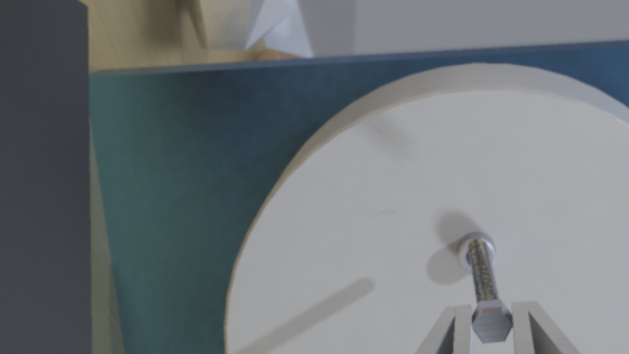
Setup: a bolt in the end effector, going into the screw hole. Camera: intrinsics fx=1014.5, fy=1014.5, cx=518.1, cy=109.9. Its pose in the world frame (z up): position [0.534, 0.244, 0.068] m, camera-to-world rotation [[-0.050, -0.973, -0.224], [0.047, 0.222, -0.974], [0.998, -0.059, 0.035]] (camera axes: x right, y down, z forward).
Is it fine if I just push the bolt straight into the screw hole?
No. Tilt the bolt's rear end 3° left, pivoting on its tip. Shift the bolt 4.7 mm away from the camera. Then slide it straight in.
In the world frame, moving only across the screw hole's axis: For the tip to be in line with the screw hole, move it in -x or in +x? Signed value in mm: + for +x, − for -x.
-4.7
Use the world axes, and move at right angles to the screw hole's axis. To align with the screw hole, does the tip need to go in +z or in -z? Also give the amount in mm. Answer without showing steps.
0.4 mm -z
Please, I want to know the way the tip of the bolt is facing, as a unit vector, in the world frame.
[0.01, -1.00, -0.06]
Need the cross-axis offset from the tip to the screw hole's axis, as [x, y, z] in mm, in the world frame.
[-4.7, 0.0, -0.4]
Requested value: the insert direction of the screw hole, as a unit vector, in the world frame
[0.00, -1.00, 0.00]
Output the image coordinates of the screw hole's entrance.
[476, 257]
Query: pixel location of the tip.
[477, 246]
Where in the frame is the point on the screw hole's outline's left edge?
[465, 257]
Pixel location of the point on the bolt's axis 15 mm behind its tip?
[485, 286]
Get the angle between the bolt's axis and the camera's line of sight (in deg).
21
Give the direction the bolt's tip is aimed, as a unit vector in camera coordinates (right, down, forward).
[-0.11, -0.23, 0.97]
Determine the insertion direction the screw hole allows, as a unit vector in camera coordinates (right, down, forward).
[-0.05, -0.22, 0.97]
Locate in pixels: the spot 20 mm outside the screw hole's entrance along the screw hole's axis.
[477, 310]
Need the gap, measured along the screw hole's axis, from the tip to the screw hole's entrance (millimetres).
7.7
